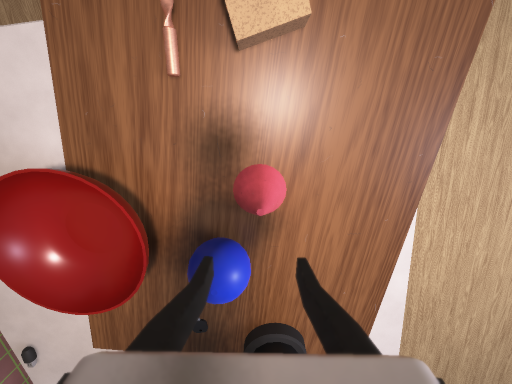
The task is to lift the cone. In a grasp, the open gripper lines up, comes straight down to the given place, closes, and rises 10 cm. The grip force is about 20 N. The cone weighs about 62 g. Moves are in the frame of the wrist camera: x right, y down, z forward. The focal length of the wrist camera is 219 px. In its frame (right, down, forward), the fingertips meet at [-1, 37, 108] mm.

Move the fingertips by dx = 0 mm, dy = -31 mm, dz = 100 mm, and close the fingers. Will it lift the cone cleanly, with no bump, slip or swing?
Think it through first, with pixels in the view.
Open fingertips: [234, 198] and [277, 199]
Their height above the table: 43 mm
Way in: clear.
The fingers overlap it by 20 mm from their tips.
Width at the pads: 23 mm
Once gripped, the pads press on it about 25° from head-on.
Weight: about 62 g
Center of mass: [259, 195], 5 mm horizontally from the middle of where it's gripped
The pads can hold that.
Answer: Yes.
